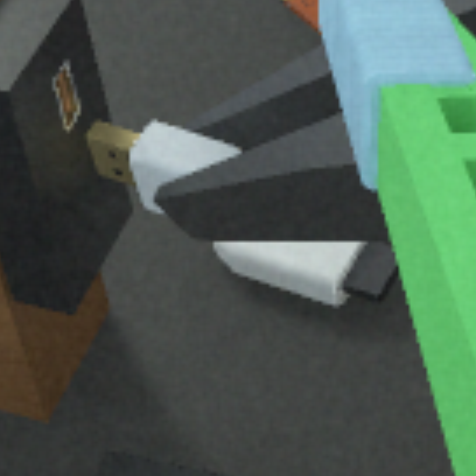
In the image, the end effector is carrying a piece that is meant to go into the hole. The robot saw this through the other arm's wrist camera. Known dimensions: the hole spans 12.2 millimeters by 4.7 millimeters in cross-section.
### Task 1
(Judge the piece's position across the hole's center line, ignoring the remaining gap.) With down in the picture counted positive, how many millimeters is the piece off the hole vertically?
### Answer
8.5 mm
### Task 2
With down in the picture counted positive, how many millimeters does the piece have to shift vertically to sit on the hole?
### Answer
-8.5 mm
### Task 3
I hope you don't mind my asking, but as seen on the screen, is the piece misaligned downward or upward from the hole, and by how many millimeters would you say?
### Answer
Downward, 8.5 mm
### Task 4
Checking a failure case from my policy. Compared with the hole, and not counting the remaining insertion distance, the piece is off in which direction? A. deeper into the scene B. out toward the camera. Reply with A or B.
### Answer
A
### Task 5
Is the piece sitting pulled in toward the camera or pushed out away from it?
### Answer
Pushed out away from the camera, 14.9 mm.
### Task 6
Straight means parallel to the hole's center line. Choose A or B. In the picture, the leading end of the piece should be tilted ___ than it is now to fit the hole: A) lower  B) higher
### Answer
A
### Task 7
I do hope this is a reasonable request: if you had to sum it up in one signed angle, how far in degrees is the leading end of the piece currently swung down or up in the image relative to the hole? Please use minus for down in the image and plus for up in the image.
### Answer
+6°
